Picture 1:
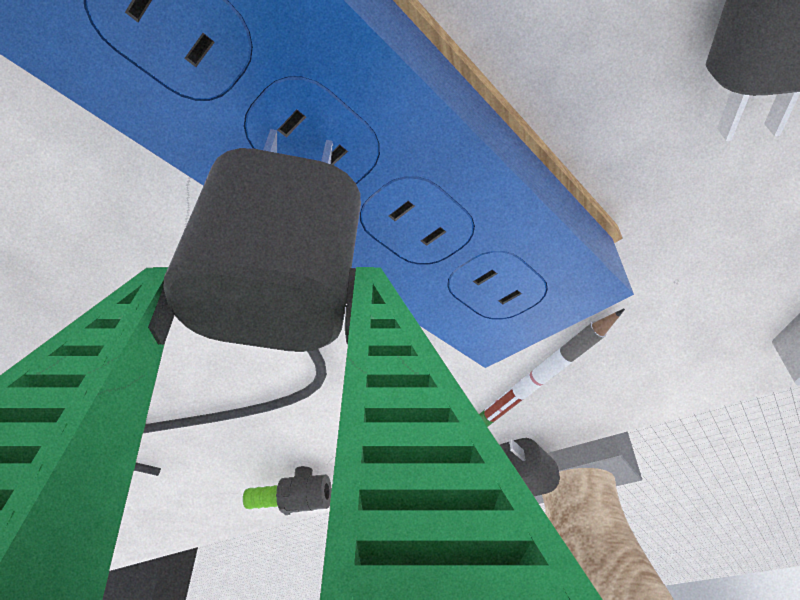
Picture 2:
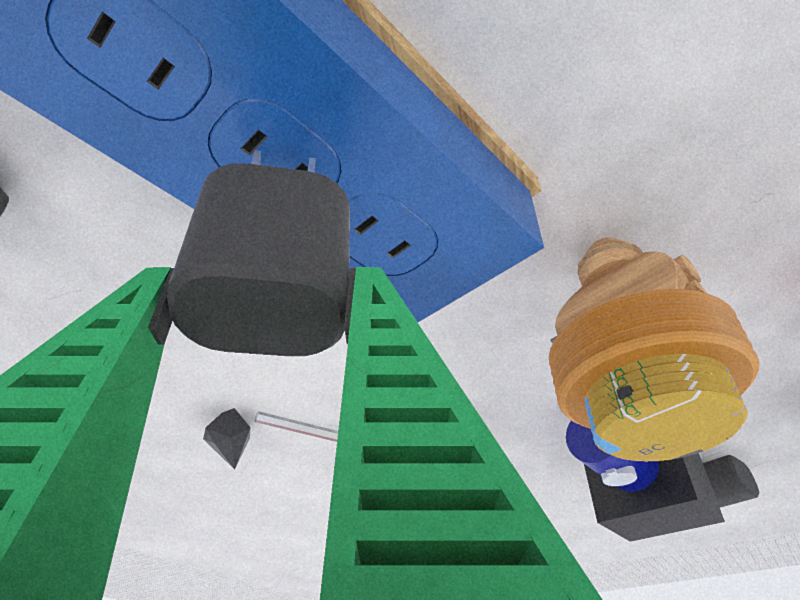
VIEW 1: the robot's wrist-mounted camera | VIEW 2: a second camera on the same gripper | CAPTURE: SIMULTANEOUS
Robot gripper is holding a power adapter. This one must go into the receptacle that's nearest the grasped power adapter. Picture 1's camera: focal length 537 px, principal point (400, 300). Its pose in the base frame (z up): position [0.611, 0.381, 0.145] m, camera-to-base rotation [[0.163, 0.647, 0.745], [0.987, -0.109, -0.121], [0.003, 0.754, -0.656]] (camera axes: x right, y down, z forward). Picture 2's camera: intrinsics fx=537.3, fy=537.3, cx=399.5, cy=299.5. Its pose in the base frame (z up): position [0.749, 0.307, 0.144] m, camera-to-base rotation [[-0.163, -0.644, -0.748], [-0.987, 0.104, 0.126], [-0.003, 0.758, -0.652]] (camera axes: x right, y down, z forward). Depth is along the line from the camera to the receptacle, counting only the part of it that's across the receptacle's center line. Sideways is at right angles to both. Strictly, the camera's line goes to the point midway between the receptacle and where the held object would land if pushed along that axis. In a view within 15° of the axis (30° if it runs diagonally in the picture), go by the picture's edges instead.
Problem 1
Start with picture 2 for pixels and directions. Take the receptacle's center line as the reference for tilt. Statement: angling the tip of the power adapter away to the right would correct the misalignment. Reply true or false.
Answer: true
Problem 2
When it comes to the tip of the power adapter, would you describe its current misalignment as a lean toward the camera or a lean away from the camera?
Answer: Away
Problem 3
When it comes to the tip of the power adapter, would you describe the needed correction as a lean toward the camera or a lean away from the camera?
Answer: Toward
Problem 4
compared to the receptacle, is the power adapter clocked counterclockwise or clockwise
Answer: counterclockwise
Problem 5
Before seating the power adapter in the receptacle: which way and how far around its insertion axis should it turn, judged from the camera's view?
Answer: clockwise 35°
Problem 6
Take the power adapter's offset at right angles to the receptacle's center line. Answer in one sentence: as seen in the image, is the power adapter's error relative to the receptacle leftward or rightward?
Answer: Its error is rightward.
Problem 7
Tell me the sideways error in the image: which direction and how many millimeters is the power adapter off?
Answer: Right, 2 mm
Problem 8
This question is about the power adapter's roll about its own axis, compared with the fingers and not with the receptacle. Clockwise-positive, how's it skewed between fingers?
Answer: +11°
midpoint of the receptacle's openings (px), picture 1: (313, 140)
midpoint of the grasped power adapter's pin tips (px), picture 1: (301, 145)
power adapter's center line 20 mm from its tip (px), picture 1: (285, 202)
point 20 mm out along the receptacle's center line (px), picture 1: (303, 193)
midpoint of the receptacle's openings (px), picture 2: (276, 159)
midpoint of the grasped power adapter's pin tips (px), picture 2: (285, 164)
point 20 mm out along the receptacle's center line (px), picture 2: (262, 212)
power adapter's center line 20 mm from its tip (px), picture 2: (276, 216)
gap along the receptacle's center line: 2 mm
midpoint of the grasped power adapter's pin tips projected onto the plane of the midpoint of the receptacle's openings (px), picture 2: (286, 159)
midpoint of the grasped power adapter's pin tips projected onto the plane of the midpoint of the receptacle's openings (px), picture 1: (302, 140)
